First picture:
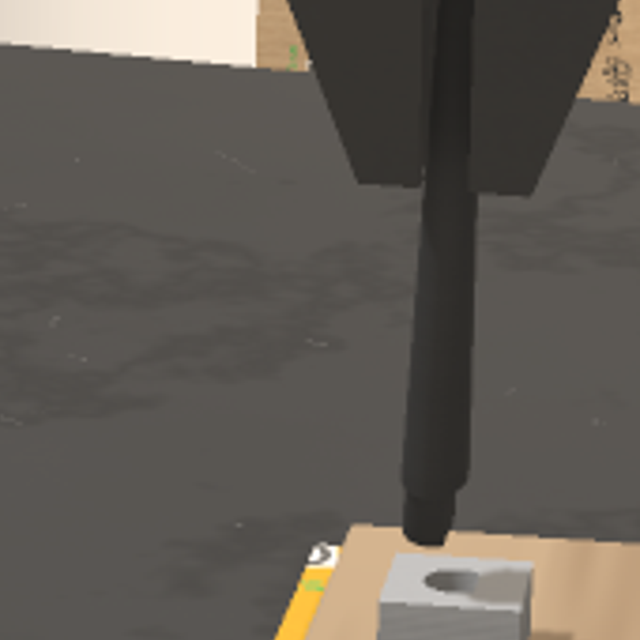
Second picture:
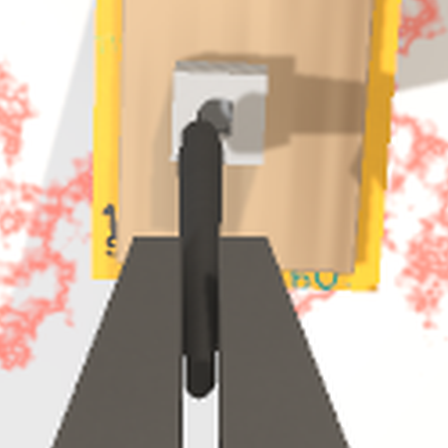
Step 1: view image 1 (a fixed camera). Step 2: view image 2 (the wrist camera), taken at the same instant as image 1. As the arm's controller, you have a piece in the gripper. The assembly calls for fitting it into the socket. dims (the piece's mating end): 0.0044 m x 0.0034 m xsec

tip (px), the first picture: [432, 533]
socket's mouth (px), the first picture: [456, 581]
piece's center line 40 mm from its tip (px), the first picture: [459, 21]
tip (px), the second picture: [200, 136]
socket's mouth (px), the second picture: [218, 119]
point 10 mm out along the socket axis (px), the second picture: [216, 142]
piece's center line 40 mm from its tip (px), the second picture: [200, 335]
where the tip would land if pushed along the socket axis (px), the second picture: [201, 127]
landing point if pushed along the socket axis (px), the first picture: [430, 584]
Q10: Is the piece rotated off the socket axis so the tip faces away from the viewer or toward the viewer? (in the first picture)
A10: away
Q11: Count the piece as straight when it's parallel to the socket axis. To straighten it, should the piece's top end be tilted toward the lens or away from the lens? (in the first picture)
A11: Away from the lens, 11 degrees.
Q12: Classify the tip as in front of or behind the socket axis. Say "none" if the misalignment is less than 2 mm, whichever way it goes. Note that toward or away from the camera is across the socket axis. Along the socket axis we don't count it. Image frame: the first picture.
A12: none
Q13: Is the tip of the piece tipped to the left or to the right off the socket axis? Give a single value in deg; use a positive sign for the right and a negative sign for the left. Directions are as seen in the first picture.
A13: -1
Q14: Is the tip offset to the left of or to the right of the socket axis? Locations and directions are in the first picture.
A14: left
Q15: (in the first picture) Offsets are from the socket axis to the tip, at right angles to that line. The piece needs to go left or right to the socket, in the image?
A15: Right
